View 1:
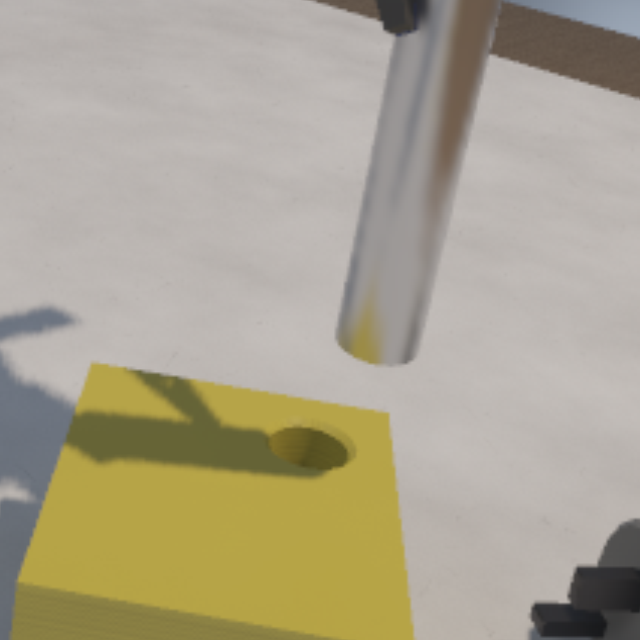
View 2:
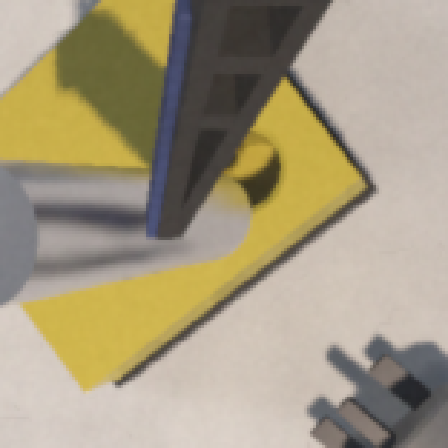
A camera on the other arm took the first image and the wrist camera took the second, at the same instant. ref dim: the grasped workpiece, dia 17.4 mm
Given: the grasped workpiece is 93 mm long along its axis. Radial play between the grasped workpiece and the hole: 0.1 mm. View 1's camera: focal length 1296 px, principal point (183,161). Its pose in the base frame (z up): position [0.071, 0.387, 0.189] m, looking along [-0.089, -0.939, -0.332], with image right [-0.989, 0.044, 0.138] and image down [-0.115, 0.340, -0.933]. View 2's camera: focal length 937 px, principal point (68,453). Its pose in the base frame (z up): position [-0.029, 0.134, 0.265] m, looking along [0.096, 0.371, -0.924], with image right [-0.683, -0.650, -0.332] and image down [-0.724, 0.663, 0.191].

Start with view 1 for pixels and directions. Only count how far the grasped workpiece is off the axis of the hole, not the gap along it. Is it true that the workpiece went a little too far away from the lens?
No
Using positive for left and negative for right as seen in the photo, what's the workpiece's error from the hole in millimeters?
-9.4 mm
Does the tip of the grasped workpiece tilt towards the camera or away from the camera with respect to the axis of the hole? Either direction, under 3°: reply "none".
away
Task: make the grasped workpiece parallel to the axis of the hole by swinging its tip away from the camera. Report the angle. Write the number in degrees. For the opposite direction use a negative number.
-7
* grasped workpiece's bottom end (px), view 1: (377,340)
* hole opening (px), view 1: (310,442)
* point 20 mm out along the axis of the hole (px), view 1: (326,361)
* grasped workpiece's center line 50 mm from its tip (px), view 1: (425,116)
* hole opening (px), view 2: (240,169)
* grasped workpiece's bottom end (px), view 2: (208,216)
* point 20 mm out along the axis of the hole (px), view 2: (225,161)
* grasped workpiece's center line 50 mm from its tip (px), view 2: (113,224)
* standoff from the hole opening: 30.5 mm
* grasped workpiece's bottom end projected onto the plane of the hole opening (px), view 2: (234,222)
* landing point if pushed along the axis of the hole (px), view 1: (349,470)
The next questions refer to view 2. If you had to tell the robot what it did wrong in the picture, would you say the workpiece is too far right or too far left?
I'd say it's too far left.
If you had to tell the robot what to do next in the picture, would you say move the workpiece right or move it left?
I'd say move it right.
